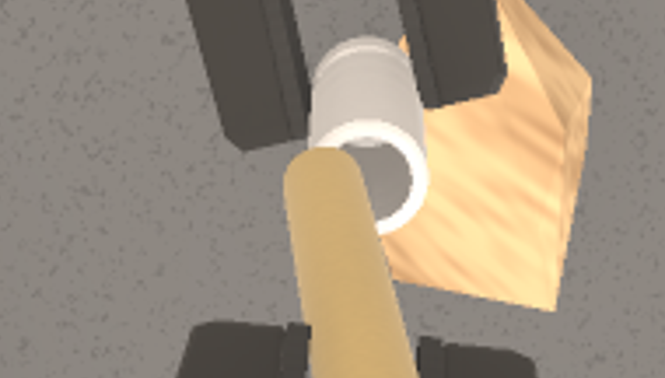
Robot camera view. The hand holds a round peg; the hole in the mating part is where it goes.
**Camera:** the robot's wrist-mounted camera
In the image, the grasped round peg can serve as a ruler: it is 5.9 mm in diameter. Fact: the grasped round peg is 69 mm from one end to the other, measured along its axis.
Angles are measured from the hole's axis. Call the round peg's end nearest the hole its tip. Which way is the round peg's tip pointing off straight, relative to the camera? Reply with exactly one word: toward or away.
away

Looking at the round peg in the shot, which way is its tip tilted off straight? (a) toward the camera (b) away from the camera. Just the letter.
b

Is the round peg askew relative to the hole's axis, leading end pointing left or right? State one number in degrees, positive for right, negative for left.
-5

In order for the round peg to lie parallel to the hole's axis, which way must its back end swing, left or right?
Left

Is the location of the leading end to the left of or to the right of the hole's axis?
Left

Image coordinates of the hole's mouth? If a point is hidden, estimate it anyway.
(367, 180)

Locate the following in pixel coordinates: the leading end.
(323, 184)

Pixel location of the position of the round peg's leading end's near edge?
(323, 146)

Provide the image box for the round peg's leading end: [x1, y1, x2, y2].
[283, 146, 362, 223]

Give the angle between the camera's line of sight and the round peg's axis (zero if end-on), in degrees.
17

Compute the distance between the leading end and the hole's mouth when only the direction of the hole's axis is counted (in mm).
2.3

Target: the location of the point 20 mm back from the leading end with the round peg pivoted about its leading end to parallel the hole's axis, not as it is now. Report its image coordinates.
(317, 290)

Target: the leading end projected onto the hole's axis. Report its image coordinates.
(367, 190)

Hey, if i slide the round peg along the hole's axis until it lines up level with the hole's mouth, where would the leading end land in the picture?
(323, 174)
